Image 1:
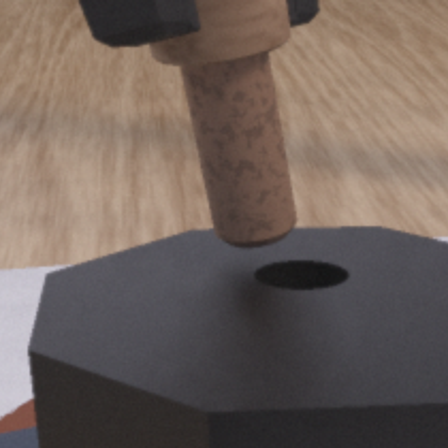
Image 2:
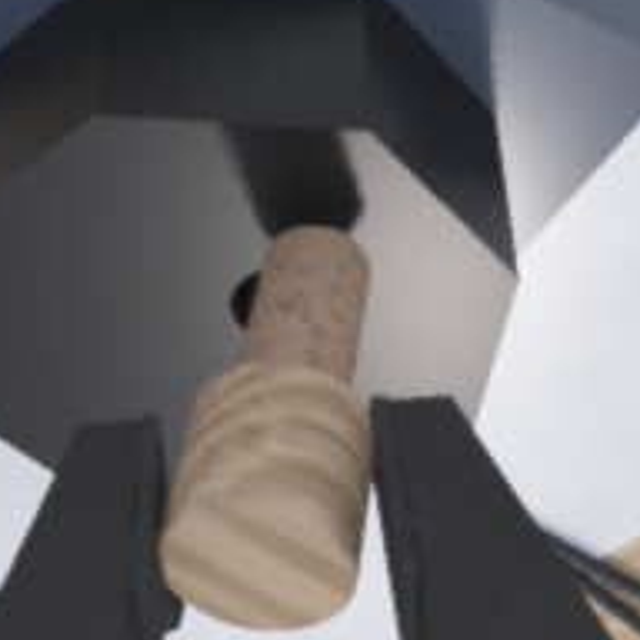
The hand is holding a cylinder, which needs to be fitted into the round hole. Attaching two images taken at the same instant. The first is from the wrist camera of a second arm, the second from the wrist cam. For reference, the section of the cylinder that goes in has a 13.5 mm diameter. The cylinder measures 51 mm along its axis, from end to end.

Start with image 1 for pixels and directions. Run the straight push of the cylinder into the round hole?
Not yet. Tilt the cylinder's rear end 8.8 degrees right and 4.0 degrees farther from the camera, pivoting on its tip. Move the cylinder 6.8 mm right and 10.1 mm closer to the camera. Then push it straight in.
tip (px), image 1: (257, 236)
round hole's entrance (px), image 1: (301, 274)
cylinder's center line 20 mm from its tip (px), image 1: (234, 112)
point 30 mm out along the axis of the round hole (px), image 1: (299, 75)
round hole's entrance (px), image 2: (285, 305)
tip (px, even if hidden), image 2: (319, 259)
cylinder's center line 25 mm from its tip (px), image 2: (290, 398)
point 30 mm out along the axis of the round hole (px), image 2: (285, 484)
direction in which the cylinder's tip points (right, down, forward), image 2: [0.19, -0.71, 0.68]
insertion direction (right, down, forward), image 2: [0.04, -0.78, 0.63]
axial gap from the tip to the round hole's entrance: 3.1 mm
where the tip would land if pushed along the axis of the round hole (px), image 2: (318, 242)
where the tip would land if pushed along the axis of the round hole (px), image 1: (258, 255)
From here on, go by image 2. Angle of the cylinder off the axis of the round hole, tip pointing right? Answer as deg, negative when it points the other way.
8.3
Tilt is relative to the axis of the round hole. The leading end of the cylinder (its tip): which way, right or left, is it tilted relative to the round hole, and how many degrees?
Right, 8.3°
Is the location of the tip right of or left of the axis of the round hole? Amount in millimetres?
4.4 mm right
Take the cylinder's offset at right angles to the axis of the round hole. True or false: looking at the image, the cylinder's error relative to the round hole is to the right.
True
